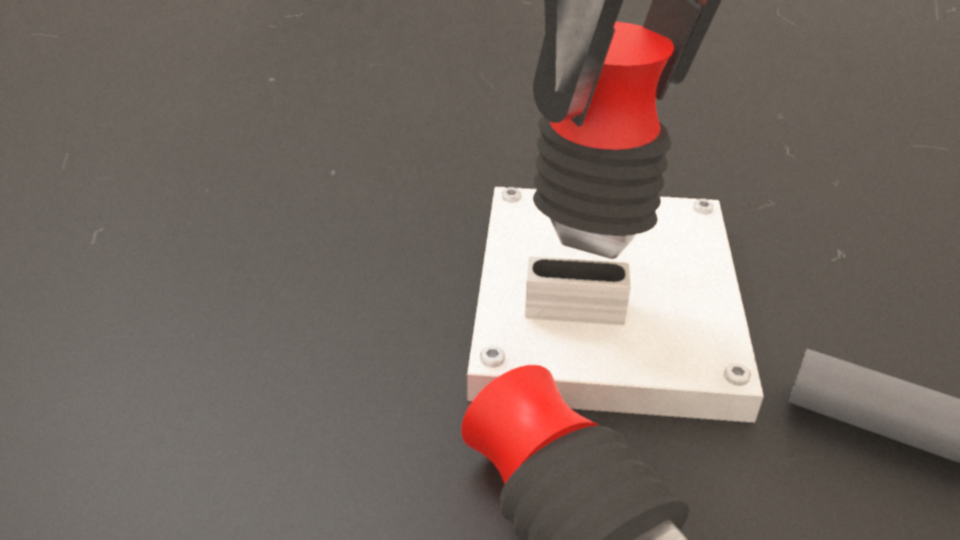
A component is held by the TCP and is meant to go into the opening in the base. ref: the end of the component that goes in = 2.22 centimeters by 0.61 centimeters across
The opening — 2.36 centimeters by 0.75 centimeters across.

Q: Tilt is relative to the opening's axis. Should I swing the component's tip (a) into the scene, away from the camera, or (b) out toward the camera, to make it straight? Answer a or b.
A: a
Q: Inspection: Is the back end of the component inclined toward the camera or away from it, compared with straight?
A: The back end is inclined 3° away from the camera.
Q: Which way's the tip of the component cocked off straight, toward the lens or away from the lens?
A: Toward
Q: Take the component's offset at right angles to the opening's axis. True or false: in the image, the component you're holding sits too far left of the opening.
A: False
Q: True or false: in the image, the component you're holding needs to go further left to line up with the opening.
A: True
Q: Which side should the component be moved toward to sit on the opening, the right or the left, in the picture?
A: left
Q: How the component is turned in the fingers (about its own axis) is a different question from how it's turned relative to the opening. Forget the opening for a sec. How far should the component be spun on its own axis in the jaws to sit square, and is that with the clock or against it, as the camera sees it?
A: 29 degrees with the clock
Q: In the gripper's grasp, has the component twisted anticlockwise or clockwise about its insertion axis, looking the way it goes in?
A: Anticlockwise
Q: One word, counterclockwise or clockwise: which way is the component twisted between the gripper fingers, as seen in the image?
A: counterclockwise
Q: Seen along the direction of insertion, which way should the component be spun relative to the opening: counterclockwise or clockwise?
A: It should be spun counterclockwise.
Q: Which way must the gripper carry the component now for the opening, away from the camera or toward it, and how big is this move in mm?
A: Toward the camera, 4.6 mm.
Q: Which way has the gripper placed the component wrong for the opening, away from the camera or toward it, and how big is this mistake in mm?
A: Away from the camera, 4.6 mm.
